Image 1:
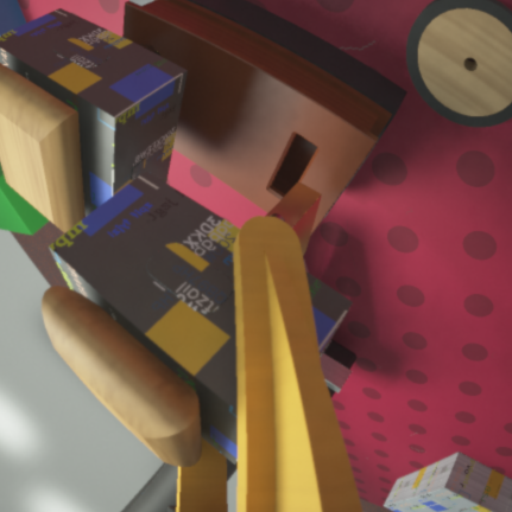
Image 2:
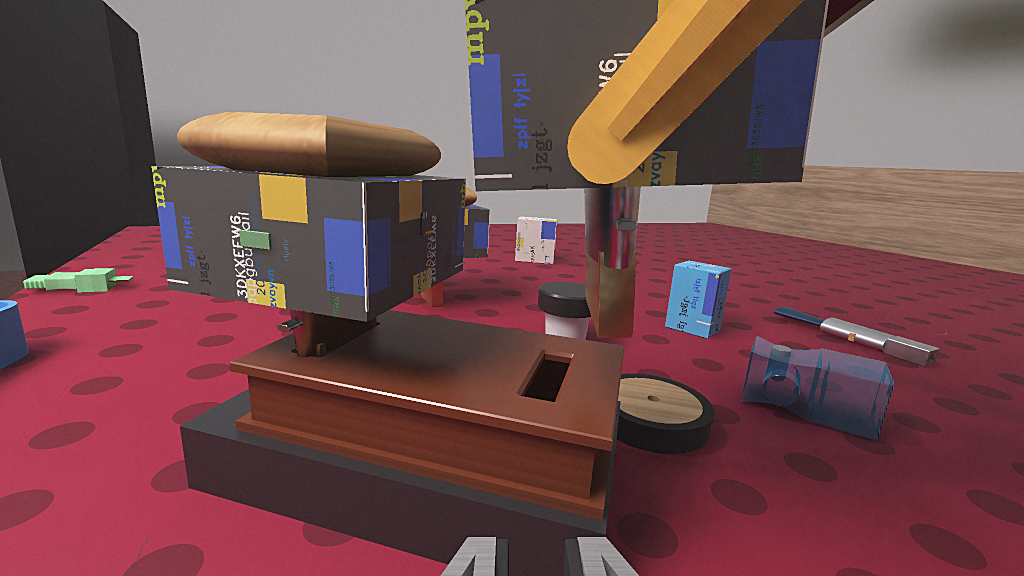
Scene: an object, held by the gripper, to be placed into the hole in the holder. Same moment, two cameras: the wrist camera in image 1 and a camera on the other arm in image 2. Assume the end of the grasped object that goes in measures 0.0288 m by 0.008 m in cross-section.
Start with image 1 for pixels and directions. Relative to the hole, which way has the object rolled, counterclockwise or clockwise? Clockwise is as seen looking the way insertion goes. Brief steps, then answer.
Across its leading end, its midline runs from x=293, y=212 to x=313, y=224
Matched to the hole, that would run from x=294, y=211 to x=312, y=226
So it's rolled about 13° counterclockwise
=> counterclockwise

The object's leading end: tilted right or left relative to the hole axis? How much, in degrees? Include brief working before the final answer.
Leading end at x=303, y=218
50 mm back along its center line: x=198, y=332
If it were straight, that would be at x=212, y=339
The difference has a component of 14.3 px left
At about 3.91 px/mm, that's 14.3 / 3.91 = 3.7 mm
Its rear end leans asin(3.7 / 50) = 4° that way, so its leading end points right
=> 4° right

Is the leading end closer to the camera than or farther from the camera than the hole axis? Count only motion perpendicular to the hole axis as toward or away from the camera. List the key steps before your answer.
Image 1: leading end at x=303, y=218, hole at x=290, y=170
Image 2: leading end at x=606, y=316, hole at x=549, y=372
Let g be the gap along the axis, d the offset away from image 1's camera, and s the offset to the right in image 1
s ≈ 13.1 mm
In image 1 it looks 8.9 mm out along the axis: 0.69 g + 0.72 d - 0.05 s = 8.9
In image 2 it looks 15.7 mm out along the axis: 0.91 g - 0.41 d - 0.1 s = 15.7
Solving: g = 17.2 mm, d = -3.2 mm
=> closer

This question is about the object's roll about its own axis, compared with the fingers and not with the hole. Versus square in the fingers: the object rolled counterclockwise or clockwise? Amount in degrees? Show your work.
Across its leading end, its midline runs from x=293, y=212 to x=313, y=224
Square in the fingers, that would run from x=294, y=211 to x=312, y=226
So it's rolled about 13° counterclockwise
=> 13° counterclockwise

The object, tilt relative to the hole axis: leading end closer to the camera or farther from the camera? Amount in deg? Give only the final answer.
4° closer

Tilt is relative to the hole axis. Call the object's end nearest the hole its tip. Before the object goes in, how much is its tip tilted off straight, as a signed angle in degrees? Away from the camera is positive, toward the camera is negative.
-4°
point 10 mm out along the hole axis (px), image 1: x=277, y=186
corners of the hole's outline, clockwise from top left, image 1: x=294, y=133, x=316, y=148, x=286, y=202, x=267, y=189
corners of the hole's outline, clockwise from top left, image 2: x=544, y=350, x=572, y=355, x=554, y=400, x=520, y=393
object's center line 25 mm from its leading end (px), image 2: x=609, y=220
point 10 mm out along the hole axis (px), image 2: x=552, y=338
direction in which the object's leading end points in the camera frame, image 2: [0.03, 0.95, 0.30]
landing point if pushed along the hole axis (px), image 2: x=599, y=377
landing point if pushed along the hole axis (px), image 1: x=324, y=188
